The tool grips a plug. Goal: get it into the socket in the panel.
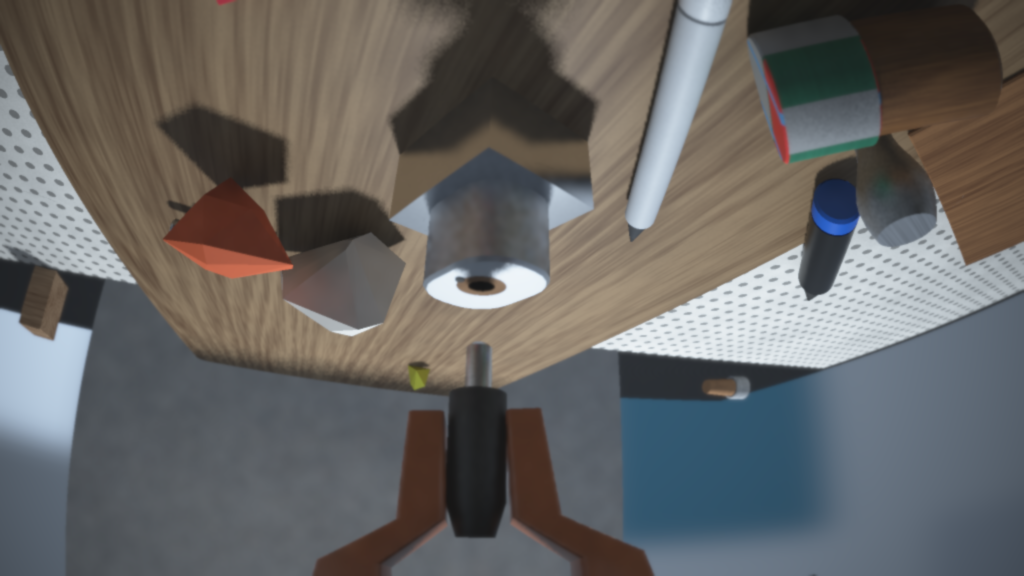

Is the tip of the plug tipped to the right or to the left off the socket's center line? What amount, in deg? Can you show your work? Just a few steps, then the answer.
Tip at (479, 344)
30 mm back along its center line: (476, 487)
If it were straight, that would be at (475, 488)
The difference has a component of 0.7 px to the right
At about 5.11 px/mm, that's 0.7 / 5.11 = 0.1 mm
Its rear end leans asin(0.1 / 30) = 0° that way
So: 0°
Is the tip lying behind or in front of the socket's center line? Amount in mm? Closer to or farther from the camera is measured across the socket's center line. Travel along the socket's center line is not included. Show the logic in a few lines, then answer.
Tip at (479, 344), socket at (481, 286)
Gap along the axis ≈ 10.9 mm
Pushed straight in, it lands at (481, 297)
Its miss has a component of 10.7 px away from the viewer
Scale that way ≈ 1.76 px/mm
Offset = 10.7 / 1.76 = 6.1 mm
So: 6.1 mm behind
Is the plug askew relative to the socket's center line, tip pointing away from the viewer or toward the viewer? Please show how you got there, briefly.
If it were straight, the plug would be seen about 74° from end-on
It's seen about 68° from end-on
Its rear end leans 74 - 68 = 6° toward the viewer, so its tip points away from the viewer
So: away
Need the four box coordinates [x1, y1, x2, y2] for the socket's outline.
[467, 280, 495, 291]
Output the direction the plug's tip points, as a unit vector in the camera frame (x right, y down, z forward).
[0.00, -0.87, 0.49]
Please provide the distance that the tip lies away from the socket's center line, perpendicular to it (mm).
6.1
